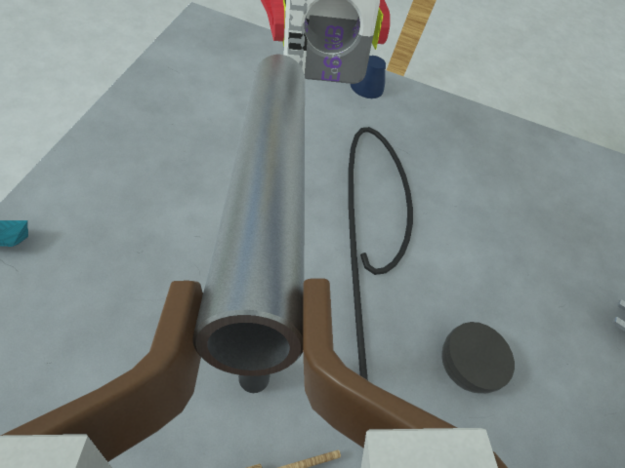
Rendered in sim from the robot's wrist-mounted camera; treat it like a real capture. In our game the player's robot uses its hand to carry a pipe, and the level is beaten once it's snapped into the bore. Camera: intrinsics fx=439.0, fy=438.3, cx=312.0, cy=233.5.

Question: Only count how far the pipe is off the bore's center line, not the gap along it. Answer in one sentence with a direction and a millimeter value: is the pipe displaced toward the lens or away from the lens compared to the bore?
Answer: It is displaced 18.6 mm away from the lens.
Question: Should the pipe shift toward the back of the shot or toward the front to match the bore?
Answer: Toward the front
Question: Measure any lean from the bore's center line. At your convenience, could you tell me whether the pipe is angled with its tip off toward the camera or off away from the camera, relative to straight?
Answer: Away
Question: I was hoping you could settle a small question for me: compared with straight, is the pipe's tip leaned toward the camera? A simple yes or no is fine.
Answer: No
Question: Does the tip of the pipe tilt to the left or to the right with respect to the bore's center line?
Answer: left
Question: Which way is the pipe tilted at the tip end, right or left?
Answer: Left
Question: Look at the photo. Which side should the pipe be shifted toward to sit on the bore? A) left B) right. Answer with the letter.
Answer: B
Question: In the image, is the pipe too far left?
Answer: Yes
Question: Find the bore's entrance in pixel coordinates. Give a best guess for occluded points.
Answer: (332, 28)
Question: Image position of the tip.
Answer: (279, 80)
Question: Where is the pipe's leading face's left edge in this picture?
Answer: (254, 77)
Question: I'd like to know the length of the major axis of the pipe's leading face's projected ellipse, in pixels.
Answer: 52 px
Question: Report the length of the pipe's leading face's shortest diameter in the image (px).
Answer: 49 px
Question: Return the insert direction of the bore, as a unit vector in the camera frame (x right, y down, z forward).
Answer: [0.03, -0.74, 0.67]
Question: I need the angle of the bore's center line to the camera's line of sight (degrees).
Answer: 23°
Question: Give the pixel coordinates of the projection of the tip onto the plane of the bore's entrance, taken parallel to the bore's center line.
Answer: (281, 65)
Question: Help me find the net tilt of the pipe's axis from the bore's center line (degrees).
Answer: 8°
